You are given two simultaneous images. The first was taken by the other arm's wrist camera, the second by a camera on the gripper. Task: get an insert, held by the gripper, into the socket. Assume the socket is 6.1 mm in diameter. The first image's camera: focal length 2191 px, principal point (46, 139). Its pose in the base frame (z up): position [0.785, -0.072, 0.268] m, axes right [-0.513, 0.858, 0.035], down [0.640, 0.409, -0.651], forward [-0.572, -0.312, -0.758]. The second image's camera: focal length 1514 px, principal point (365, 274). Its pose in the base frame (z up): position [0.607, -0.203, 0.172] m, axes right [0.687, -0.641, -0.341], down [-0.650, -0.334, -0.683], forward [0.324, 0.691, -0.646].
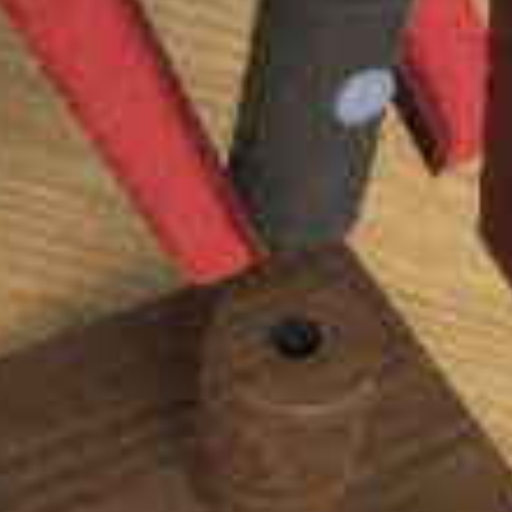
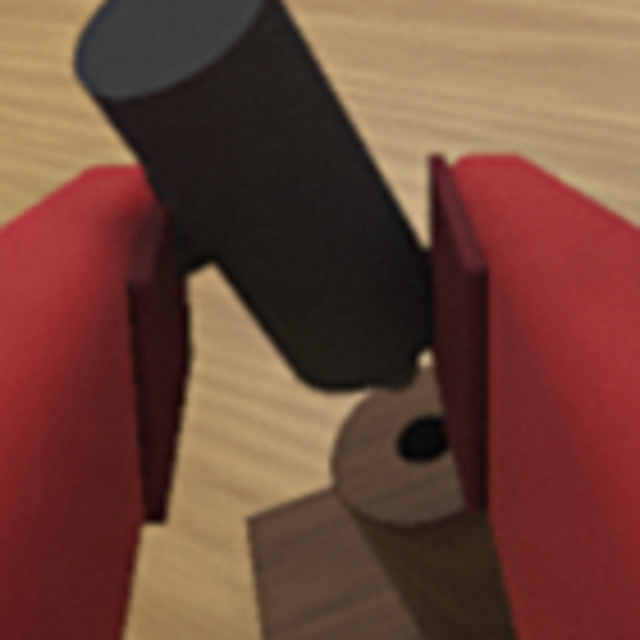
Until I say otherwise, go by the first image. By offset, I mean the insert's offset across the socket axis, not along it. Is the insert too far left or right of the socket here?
left

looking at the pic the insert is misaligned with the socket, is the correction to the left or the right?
to the right

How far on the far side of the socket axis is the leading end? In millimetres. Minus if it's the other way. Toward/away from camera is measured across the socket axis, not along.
2.3

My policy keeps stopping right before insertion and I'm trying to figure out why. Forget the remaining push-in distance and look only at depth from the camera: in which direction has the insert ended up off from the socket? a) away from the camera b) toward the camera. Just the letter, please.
a

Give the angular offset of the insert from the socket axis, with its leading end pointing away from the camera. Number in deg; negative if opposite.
-5

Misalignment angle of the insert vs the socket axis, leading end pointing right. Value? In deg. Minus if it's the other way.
-1
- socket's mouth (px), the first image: (294, 337)
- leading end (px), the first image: (281, 246)
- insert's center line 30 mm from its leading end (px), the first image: (326, 40)
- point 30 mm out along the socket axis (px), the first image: (330, 163)
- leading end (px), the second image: (400, 375)
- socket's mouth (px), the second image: (426, 438)
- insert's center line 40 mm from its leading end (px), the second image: (175, 29)
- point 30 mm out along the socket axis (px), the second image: (307, 206)
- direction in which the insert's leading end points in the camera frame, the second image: [0.39, 0.62, 0.68]
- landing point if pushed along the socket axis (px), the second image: (445, 464)
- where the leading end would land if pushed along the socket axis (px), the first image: (268, 315)
